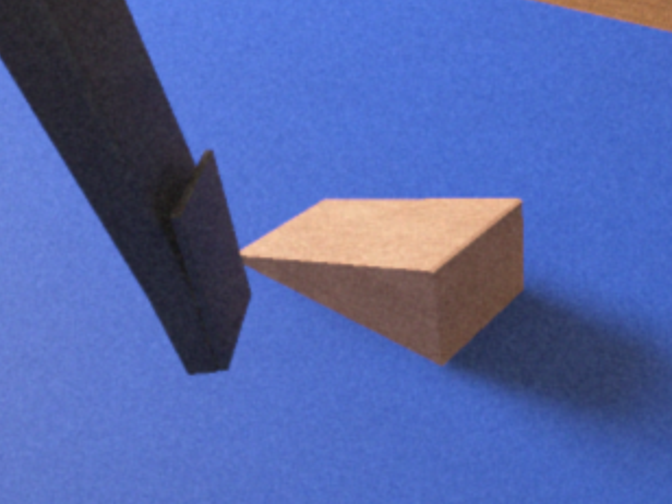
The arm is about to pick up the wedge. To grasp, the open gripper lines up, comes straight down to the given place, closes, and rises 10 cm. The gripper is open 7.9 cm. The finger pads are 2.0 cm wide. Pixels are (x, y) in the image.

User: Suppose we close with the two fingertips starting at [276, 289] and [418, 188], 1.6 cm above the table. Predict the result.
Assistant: It's held firmly, and lifts cleanly.
